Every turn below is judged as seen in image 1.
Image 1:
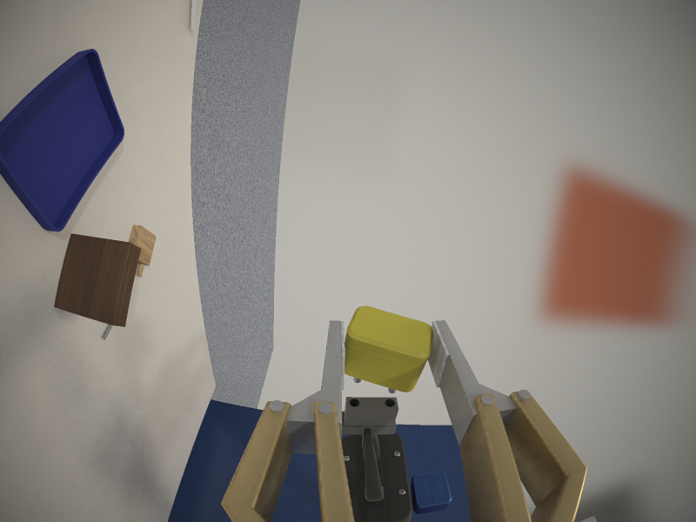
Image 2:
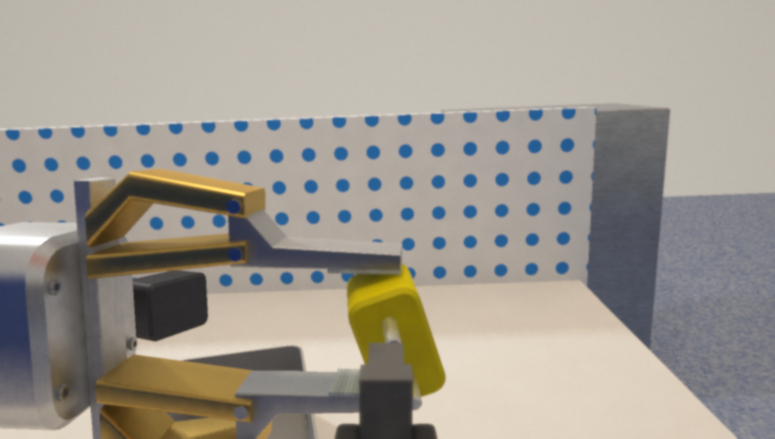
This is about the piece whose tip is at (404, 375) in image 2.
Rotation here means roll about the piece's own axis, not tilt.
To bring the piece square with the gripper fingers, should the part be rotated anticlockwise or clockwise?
Anticlockwise
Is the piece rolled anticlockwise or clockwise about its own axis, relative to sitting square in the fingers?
Clockwise
